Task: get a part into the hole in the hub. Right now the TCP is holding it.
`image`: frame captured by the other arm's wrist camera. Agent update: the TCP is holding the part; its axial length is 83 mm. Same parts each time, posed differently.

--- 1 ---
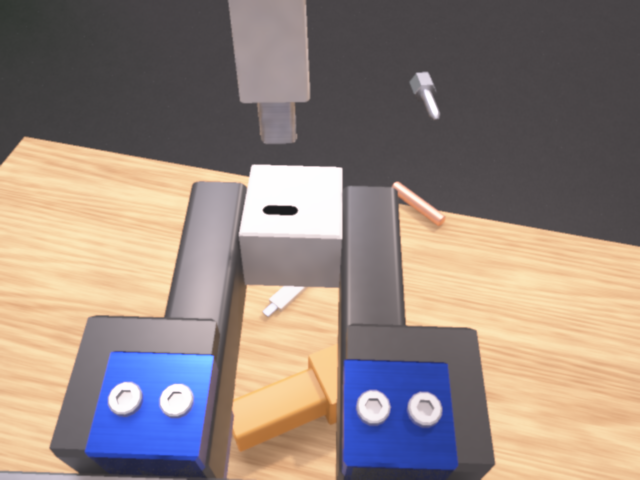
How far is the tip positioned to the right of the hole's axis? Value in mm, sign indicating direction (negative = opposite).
+0.3
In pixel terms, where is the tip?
(278,139)

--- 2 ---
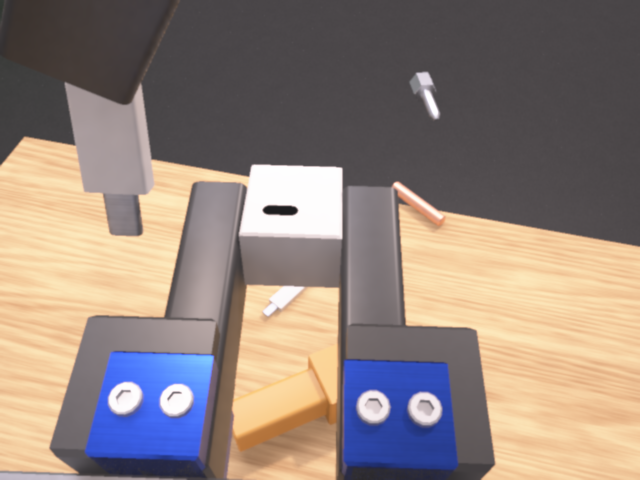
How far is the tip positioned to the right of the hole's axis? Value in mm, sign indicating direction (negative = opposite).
-31.1
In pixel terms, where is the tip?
(126,233)

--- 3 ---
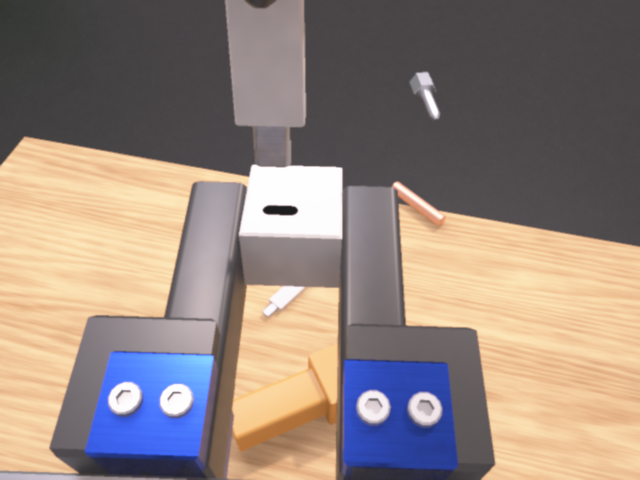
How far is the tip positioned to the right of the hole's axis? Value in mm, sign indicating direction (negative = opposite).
-1.0
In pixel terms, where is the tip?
(273,164)

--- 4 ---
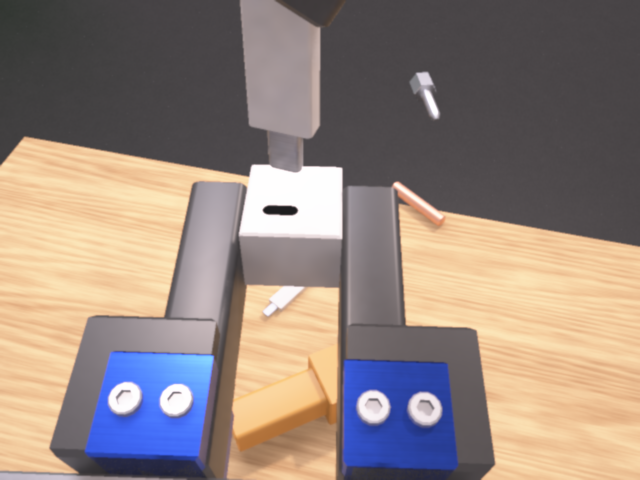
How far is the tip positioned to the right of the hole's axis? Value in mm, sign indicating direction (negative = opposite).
+1.5
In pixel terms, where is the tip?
(285,167)

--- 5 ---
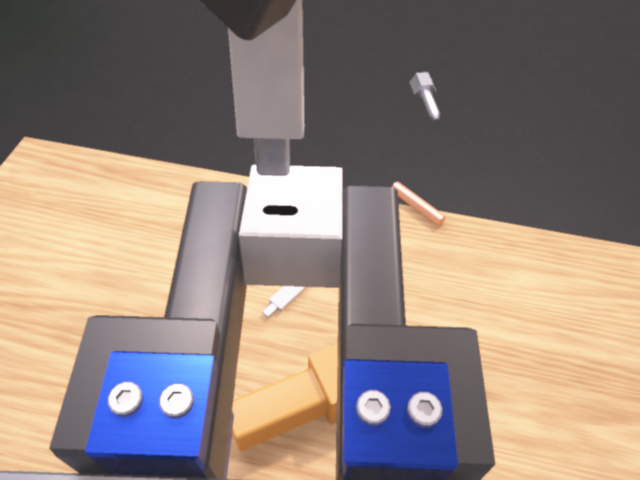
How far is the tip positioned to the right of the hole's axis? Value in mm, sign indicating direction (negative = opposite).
-1.1
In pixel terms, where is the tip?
(273,172)
